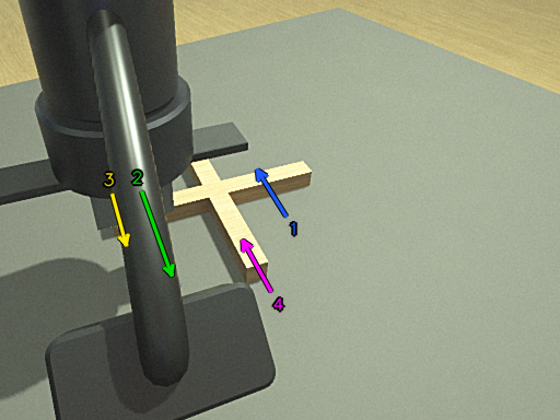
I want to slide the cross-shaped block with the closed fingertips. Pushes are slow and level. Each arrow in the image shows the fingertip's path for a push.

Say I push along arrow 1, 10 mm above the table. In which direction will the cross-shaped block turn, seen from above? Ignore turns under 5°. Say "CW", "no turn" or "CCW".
CCW
